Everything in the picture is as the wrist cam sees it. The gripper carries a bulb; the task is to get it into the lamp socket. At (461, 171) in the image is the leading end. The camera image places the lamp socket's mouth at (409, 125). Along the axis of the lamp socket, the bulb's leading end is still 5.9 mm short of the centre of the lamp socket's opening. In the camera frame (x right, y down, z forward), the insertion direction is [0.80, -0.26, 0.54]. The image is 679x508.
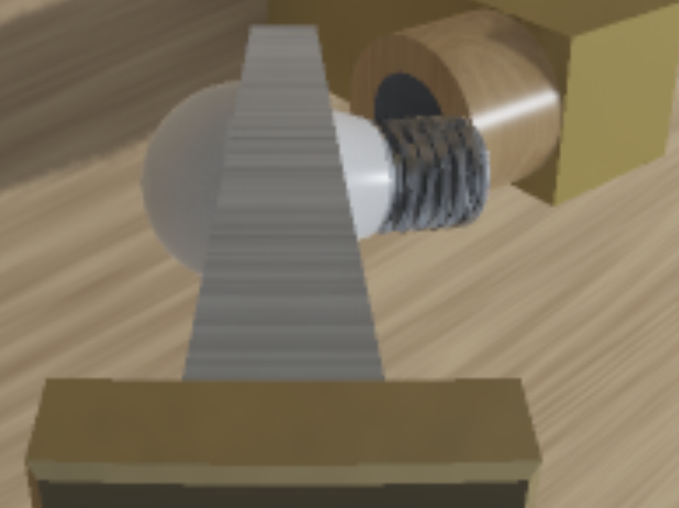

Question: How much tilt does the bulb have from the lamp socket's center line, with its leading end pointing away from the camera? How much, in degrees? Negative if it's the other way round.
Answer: -7
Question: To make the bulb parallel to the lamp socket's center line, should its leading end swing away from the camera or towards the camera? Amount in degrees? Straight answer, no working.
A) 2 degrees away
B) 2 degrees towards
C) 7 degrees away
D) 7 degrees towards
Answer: C
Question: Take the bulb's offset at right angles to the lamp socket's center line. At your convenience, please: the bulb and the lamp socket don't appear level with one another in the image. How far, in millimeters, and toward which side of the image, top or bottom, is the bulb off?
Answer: Toward the bottom, 9.5 mm
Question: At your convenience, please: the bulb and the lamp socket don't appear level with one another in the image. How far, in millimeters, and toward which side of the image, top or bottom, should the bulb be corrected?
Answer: Toward the top, 9.5 mm
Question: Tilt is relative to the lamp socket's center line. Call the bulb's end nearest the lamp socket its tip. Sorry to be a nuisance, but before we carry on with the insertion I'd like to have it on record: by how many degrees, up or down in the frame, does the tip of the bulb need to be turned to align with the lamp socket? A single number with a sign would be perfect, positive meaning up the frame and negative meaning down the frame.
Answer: +15°
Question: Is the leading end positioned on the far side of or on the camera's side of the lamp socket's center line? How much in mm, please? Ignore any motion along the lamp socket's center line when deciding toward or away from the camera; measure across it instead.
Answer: Camera's side, 15.2 mm
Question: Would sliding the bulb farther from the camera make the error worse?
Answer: No
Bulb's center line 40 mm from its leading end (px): (207, 185)
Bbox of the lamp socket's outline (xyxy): [373, 72, 446, 177]
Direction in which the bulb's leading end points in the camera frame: [0.91, -0.03, 0.41]
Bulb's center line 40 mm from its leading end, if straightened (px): (241, 257)
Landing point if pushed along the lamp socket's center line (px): (489, 160)
